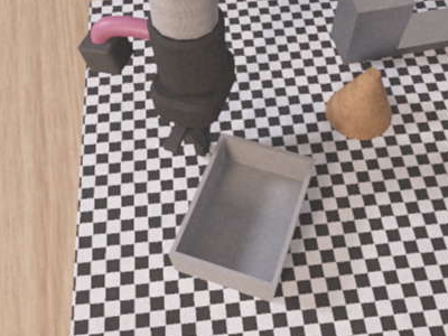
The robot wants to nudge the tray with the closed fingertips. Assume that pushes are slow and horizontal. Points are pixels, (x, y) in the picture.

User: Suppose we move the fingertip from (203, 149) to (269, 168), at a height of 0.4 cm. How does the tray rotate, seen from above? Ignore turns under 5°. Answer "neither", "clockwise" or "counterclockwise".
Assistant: clockwise
